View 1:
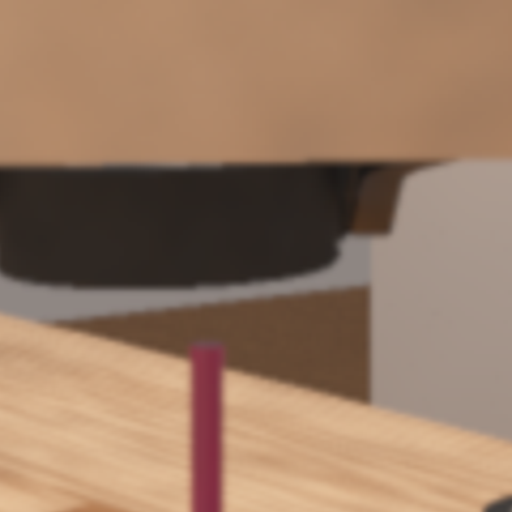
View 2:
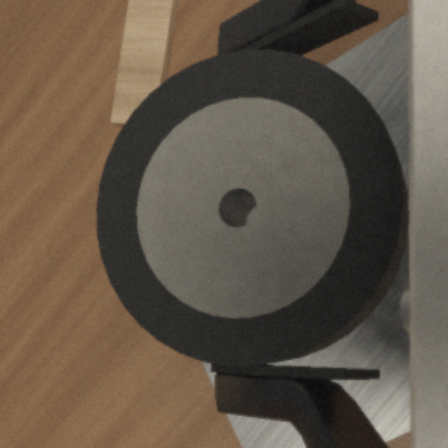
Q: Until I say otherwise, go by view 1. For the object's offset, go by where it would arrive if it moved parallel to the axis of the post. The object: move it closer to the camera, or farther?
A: Farther
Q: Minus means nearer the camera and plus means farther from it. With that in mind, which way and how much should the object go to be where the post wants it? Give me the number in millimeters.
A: +0.6 mm
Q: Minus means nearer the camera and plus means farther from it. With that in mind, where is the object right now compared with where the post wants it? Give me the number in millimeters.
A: -0.6 mm
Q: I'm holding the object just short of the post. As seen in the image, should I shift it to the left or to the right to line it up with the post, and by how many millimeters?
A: To the right, 5.4 mm
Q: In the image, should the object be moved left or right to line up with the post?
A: Right
